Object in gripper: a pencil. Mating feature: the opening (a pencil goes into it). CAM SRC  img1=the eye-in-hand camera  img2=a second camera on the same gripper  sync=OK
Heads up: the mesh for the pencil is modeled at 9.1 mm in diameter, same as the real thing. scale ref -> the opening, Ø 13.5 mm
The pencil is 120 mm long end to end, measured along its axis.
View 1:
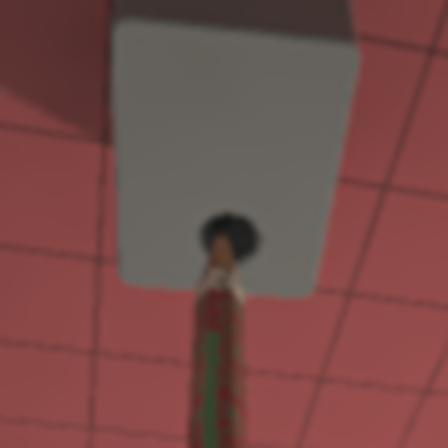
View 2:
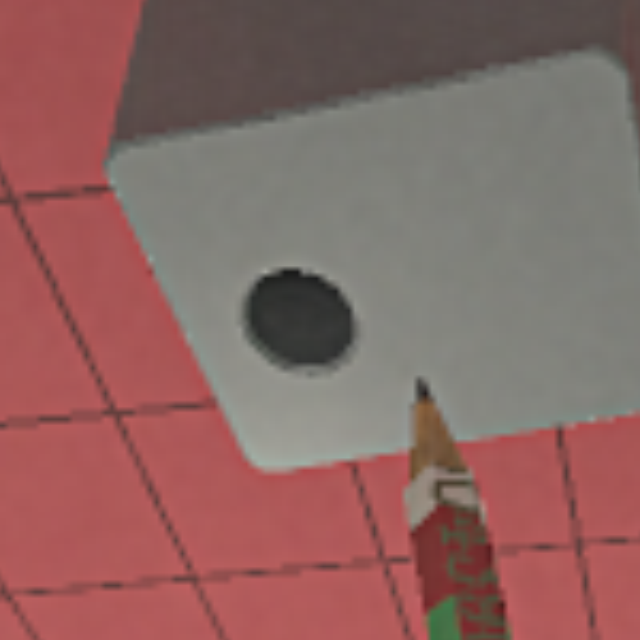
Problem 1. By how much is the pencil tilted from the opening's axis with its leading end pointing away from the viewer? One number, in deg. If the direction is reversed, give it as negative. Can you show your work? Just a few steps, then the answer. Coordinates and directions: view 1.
If it were straight, the pencil would be seen about 39° from end-on
It's seen about 28° from end-on
Its back end leans 39 - 28 = 11° toward the viewer, so its leading end points away from the viewer
Answer: 11

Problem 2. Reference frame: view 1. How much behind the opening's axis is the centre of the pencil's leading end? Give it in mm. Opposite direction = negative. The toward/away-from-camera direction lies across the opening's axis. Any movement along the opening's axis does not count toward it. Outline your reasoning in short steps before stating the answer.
View 1: leading end at (221, 230), opening at (228, 240)
View 2: leading end at (420, 382), opening at (300, 323)
Let g be the gap along the axis, d the offset away from view 1's camera, and s the offset to the right in view 1
s ≈ -1.5 mm
In view 1 it looks -1.8 mm out along the axis: 0.63 g + 0.77 d = -1.8
In view 2 it looks 14.2 mm across the axis (right is positive): -0.84 d + 0.54 s = 14.2
Solving: g = 19.0 mm, d = -17.9 mm
Answer: -17.9

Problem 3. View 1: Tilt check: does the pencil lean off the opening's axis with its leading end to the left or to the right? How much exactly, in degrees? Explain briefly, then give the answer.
Leading end at (221, 230)
50 mm back along its center line: (218, 384)
If it were straight, that would be at (222, 426)
The difference has a component of 4.0 px to the left
At about 5.95 px/mm, that's 4.0 / 5.95 = 0.7 mm
Its back end leans asin(0.7 / 50) = 1° that way, so its leading end points to the right
Answer: Right, 1°
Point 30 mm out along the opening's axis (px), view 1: (229, 338)
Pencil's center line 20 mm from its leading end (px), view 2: (441, 492)
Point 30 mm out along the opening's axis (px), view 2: (278, 491)
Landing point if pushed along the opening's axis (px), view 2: (428, 277)
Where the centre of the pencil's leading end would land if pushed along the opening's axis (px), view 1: (220, 169)
